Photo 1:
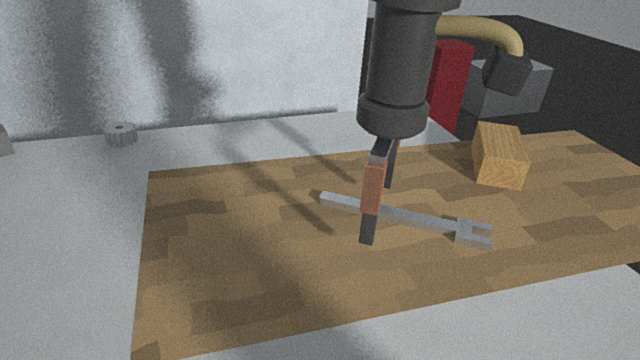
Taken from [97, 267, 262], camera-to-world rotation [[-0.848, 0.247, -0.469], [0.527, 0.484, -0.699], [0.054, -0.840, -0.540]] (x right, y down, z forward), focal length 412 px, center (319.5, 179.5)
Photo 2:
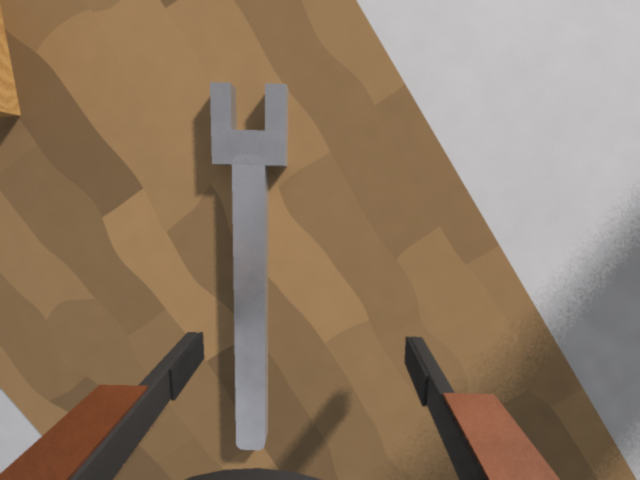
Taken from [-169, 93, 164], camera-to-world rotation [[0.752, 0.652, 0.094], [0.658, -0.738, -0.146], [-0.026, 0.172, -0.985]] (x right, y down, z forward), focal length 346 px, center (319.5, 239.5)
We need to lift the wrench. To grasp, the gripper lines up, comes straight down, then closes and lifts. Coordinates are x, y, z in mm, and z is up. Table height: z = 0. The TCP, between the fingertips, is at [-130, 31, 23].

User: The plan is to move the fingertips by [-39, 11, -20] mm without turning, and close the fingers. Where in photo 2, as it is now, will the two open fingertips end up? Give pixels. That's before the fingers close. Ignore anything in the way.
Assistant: [169, 260] and [352, 263]

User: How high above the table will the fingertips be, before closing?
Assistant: 3 mm

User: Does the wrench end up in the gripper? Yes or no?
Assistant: Yes

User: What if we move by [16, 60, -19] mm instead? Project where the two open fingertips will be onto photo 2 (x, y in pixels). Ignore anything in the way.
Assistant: [321, 259] and [509, 262]

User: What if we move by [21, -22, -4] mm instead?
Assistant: [215, 401] and [403, 406]

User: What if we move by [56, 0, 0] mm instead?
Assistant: [299, 421] and [494, 426]

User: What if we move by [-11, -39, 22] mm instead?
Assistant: [101, 423] and [326, 429]

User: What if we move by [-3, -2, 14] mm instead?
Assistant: [184, 359] and [404, 364]

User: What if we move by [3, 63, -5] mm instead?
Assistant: [302, 240] and [510, 243]
